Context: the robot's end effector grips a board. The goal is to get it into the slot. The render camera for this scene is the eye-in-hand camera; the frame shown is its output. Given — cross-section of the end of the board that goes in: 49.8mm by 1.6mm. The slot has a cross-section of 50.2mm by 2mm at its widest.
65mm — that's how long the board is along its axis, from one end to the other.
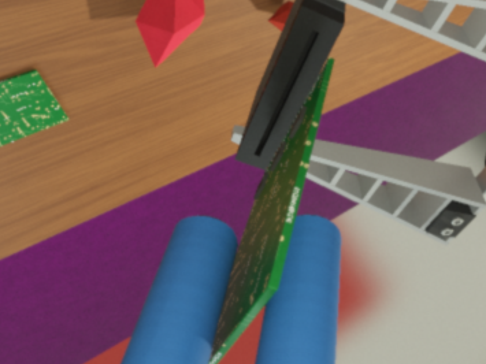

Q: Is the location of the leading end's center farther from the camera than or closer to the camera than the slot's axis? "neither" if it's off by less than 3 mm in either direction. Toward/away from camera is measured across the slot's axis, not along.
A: neither
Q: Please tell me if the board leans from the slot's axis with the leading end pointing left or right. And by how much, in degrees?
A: 4° right
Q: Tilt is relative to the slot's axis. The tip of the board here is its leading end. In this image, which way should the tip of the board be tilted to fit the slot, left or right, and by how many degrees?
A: Left, 4 degrees
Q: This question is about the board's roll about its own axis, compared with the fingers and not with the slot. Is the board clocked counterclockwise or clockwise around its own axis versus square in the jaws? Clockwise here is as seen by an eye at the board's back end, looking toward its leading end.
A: clockwise
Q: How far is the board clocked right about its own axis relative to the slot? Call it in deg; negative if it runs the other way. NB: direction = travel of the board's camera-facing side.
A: 1
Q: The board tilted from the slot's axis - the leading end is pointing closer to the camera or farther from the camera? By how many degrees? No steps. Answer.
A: 3° closer
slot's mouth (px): (283, 100)
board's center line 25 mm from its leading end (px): (275, 185)
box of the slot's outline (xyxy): [253, 30, 319, 156]
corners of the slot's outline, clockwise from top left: (312, 30), (319, 33), (259, 156), (253, 154)
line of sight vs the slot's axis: 36°
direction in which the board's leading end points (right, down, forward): [0.11, -0.65, 0.75]
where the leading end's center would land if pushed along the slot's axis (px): (298, 105)
